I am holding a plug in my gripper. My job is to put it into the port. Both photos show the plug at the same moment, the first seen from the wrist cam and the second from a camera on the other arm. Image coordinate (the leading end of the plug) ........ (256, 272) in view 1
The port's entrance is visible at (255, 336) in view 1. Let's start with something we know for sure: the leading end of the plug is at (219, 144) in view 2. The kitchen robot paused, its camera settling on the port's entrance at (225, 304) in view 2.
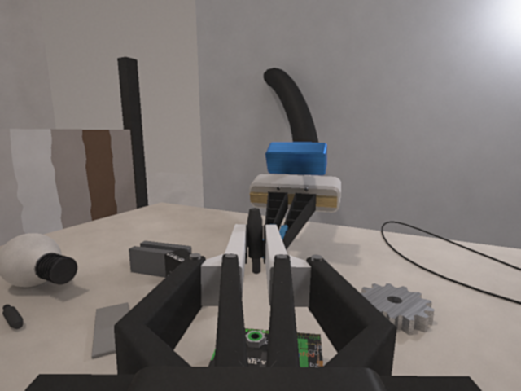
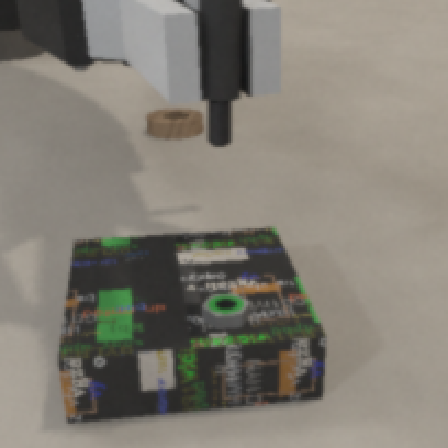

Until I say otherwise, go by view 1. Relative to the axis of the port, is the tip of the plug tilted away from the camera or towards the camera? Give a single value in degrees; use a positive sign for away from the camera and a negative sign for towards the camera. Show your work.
Tip at (256, 272)
30 mm back along its center line: (255, 226)
If it were straight, that would be at (256, 225)
The difference has a component of 0.1 px towards the camera
At about 0.49 px/mm, that's 0.1 / 0.49 = 0.2 mm
Its top leans asin(0.2 / 30) = 0° that way
Answer: 0
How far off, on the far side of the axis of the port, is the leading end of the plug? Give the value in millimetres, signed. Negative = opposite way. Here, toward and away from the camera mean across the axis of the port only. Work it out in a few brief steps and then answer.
View 1: tip at (256, 272), port at (255, 336)
View 2: tip at (219, 144), port at (225, 304)
Let g be the gap along the axis, d the offset away from view 1's camera, and s the offset to the right in view 1
s ≈ 1.2 mm
In view 1 it looks 35.8 mm out along the axis: 0.81 g + 0.58 d = 35.8
In view 2 it looks 36.7 mm out along the axis: 0.86 g - 0.48 d - 0.14 s = 36.7
Solving: g = 43.5 mm, d = 1.0 mm
Answer: 1.0
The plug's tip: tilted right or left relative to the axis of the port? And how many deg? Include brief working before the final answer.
Tip at (256, 272)
30 mm back along its center line: (255, 226)
If it were straight, that would be at (256, 225)
The difference has a component of 1.3 px left
At about 1.67 px/mm, that's 1.3 / 1.67 = 0.8 mm
Its top leans asin(0.8 / 30) = 2° that way, so its tip points right
Answer: Right, 2°
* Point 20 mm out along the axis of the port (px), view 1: (254, 307)
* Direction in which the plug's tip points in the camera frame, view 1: [0.03, 0.98, 0.21]
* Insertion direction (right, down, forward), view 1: [0.00, 0.98, 0.20]
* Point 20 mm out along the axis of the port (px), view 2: (224, 234)
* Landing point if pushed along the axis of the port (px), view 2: (222, 307)
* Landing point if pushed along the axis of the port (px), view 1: (256, 335)
